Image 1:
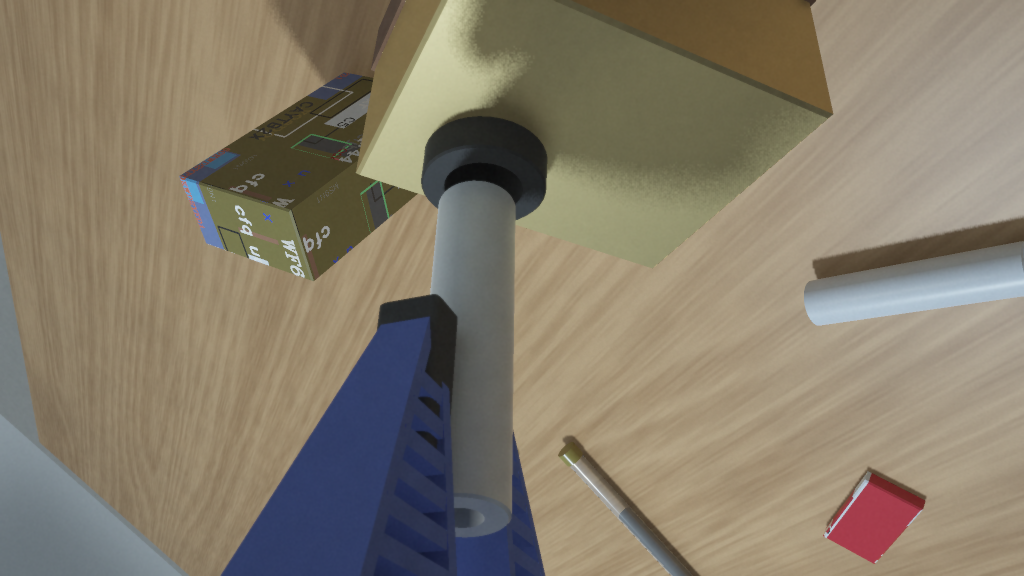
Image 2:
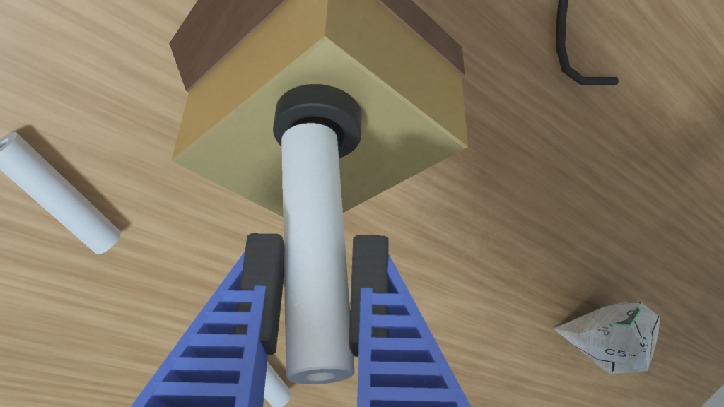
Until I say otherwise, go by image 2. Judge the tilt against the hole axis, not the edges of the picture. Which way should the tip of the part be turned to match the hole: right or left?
Right
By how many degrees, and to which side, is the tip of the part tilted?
7° to the left
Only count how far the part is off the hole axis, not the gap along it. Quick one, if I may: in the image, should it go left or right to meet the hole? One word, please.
right
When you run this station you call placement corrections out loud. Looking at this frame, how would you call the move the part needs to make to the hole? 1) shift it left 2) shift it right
2
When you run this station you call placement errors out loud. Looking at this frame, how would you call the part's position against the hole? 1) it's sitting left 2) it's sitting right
1
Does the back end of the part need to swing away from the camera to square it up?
No
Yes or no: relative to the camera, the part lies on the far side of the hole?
No
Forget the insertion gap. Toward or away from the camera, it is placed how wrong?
Too much toward the camera
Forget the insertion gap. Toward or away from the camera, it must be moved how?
Away from the camera
